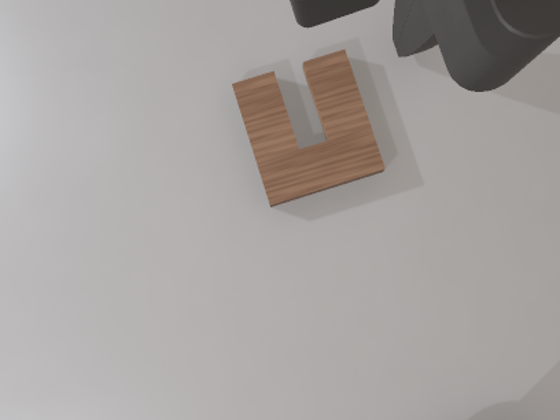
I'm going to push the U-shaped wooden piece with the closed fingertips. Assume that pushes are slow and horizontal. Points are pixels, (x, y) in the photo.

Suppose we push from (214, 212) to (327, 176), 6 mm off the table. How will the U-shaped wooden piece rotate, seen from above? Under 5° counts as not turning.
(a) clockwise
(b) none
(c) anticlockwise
c
